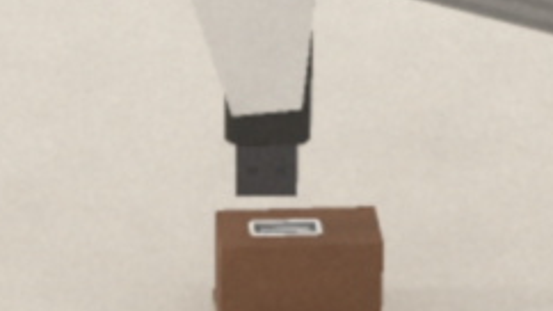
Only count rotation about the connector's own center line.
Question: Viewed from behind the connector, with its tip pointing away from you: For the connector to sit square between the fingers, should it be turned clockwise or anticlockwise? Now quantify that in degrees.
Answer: 0 degrees
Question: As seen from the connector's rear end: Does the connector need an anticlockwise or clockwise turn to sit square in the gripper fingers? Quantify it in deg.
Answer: 0 degrees
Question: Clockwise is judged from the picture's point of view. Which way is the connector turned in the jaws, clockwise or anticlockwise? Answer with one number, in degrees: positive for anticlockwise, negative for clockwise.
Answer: 0
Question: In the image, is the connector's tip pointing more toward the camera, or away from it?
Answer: away
